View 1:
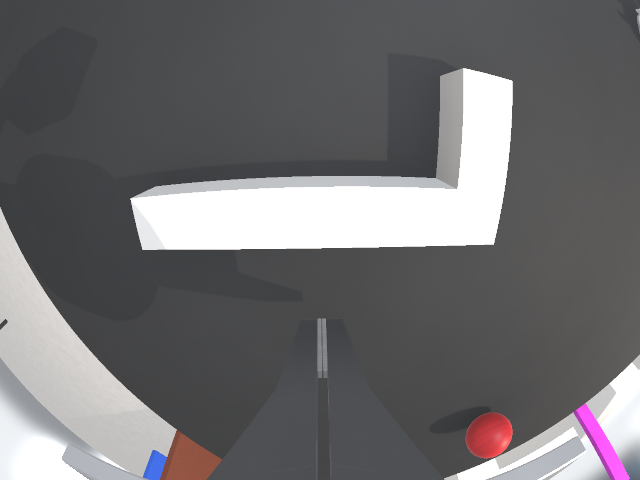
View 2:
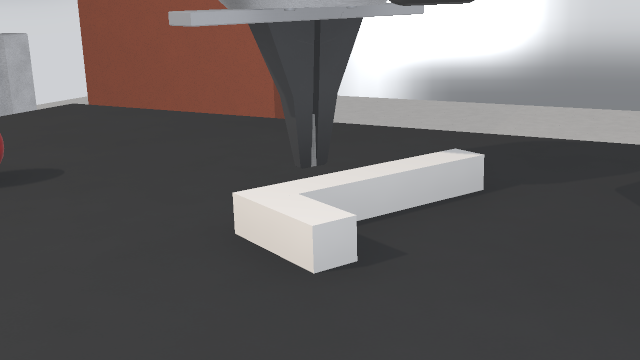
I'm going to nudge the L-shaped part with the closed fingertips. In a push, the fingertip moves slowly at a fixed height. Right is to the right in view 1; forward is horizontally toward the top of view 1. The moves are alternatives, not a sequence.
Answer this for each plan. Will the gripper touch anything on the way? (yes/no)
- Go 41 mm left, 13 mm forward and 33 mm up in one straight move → no
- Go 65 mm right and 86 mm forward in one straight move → yes
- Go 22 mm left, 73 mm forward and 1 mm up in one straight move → yes
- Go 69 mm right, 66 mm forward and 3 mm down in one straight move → yes
